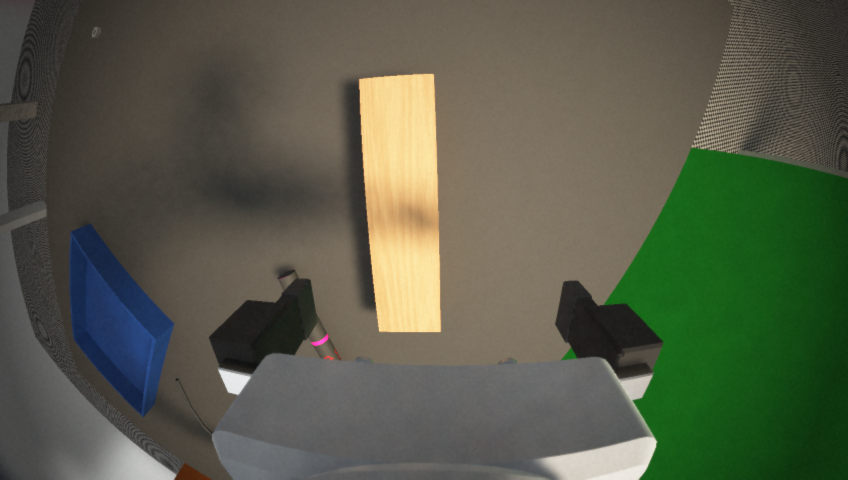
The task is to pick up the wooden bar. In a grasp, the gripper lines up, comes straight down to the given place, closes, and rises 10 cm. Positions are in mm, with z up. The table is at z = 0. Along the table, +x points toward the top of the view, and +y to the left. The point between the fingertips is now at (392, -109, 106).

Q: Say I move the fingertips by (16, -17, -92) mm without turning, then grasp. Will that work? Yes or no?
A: No
